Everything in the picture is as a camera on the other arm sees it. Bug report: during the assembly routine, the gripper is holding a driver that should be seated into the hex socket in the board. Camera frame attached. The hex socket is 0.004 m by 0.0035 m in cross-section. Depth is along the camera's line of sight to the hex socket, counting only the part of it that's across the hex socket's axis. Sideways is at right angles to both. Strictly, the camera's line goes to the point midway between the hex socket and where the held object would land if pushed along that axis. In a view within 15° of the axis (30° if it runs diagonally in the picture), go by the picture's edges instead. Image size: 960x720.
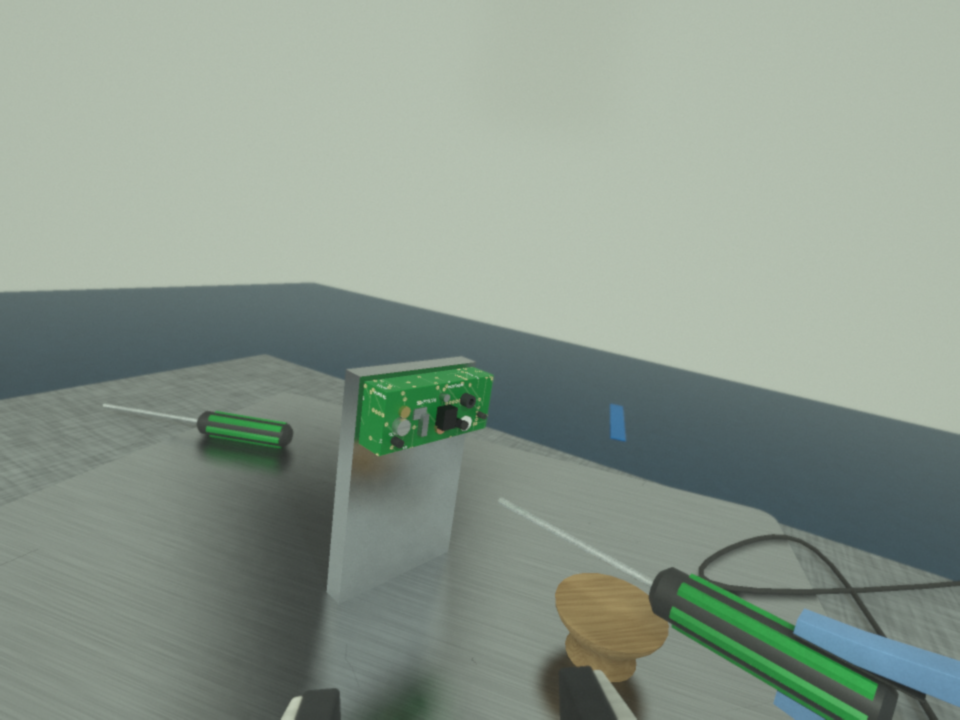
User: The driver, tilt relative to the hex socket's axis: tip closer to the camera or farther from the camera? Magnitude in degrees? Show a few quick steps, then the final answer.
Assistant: Tip at (499, 500)
50 mm back along its center line: (588, 549)
If it were straight, that would be at (589, 552)
The difference has a component of 1.8 px closer to the camera
At about 0.92 px/mm, that's 1.8 / 0.92 = 2.0 mm
Its rear end leans asin(2.0 / 50) = 2° that way, so its tip points farther from the camera
So: 2° farther

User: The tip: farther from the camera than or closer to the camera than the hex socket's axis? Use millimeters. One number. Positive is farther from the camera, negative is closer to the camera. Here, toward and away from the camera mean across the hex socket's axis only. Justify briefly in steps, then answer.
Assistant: Tip at (499, 500), hex socket at (471, 402)
Gap along the axis ≈ 28.0 mm
Pushed straight in, it lands at (458, 476)
Its miss has a component of 22.6 px farther from the camera
Scale that way ≈ 1.21 px/mm
Offset = 22.6 / 1.21 = 18.7 mm
So: 18.7

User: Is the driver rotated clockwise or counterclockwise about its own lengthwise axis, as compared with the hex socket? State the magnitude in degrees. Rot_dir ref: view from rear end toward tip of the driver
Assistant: Unclear from this view: probably between 34° clockwise and 24° counterclockwise. I'd look again from closer, or from another side.

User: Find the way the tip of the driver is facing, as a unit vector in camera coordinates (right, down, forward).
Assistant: [-0.71, -0.23, 0.66]

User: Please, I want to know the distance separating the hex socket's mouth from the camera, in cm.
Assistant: 26.2 cm

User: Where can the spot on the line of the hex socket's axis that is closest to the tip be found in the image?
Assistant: (514, 421)

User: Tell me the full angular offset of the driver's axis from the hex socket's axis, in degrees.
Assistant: 3
